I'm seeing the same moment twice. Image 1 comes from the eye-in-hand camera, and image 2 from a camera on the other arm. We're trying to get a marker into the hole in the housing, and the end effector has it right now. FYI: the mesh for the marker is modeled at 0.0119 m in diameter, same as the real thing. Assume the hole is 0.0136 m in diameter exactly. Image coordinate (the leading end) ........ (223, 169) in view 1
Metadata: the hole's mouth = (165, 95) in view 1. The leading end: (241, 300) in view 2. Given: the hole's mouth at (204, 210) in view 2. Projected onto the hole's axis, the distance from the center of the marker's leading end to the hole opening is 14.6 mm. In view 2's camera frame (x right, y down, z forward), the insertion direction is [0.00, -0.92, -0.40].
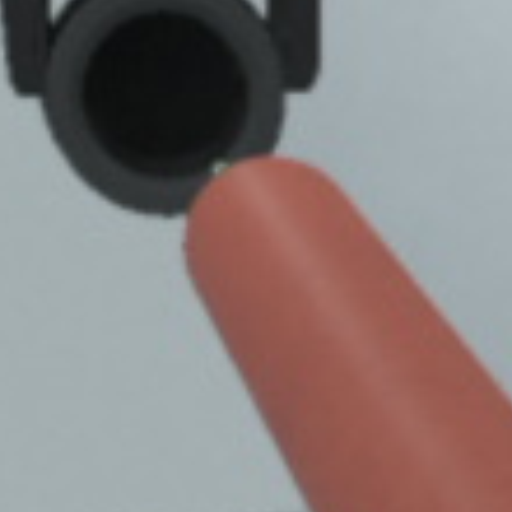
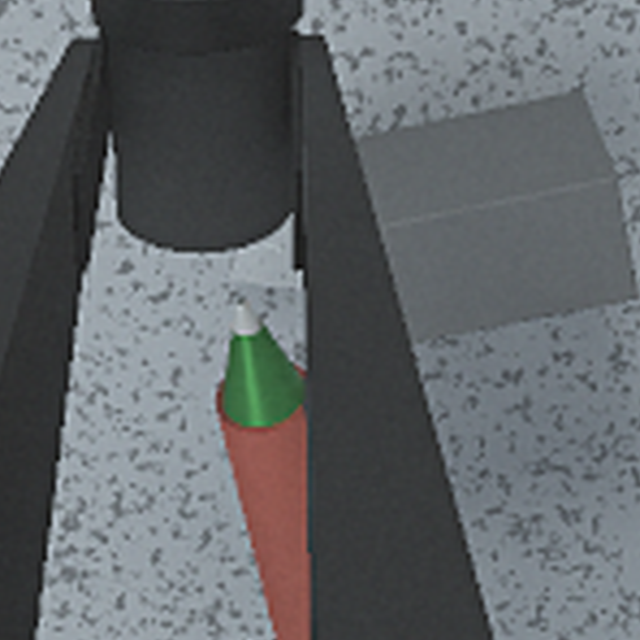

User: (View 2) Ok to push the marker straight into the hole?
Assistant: Not yet. Tilt the marker's back end 9° left and 13° toward the camera, pivoting on its leading end. Shift the marker 4 mm left and 5 mm toward the camera. Then push it straight in.
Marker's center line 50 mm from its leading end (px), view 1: (418, 470)
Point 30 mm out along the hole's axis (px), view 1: (174, 118)
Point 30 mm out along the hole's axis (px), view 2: (211, 436)
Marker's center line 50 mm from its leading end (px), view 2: (304, 569)
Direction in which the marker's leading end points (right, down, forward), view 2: [-0.14, -0.79, -0.59]
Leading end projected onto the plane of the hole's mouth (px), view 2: (239, 188)
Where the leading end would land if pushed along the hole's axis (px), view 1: (214, 154)
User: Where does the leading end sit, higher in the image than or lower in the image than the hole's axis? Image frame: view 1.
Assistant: Lower
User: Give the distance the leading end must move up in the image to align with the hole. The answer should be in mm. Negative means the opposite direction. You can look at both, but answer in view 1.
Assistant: 5
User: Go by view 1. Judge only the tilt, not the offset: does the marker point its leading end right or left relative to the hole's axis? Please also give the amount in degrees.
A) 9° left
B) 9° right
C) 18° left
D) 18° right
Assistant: A
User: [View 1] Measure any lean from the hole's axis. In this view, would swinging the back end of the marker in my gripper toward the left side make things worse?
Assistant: No
